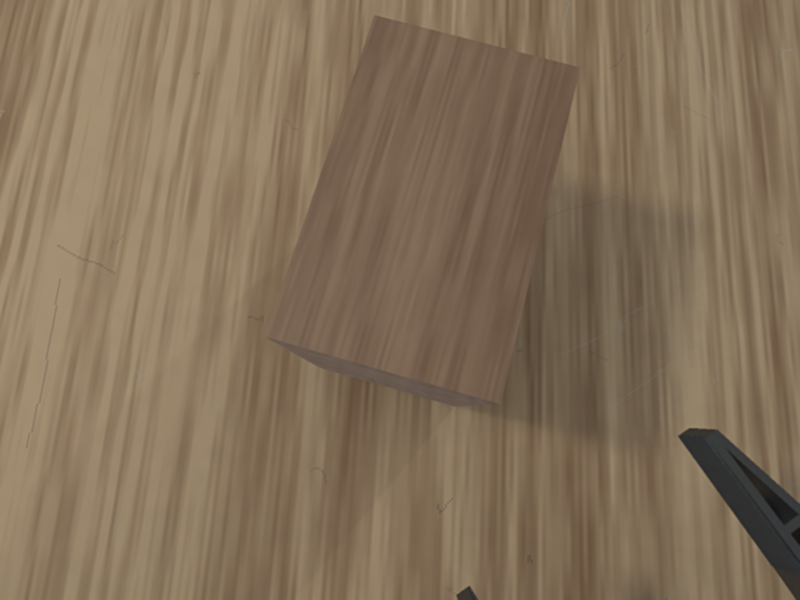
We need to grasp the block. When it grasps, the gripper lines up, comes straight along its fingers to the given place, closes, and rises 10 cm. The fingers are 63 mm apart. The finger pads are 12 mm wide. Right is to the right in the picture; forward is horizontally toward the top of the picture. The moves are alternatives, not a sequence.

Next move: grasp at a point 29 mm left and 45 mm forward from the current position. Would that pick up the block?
No.

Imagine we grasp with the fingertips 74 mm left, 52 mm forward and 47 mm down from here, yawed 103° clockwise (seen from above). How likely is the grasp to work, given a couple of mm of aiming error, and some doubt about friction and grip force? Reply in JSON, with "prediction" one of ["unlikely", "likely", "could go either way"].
{"prediction": "unlikely"}

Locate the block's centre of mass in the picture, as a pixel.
(422, 248)
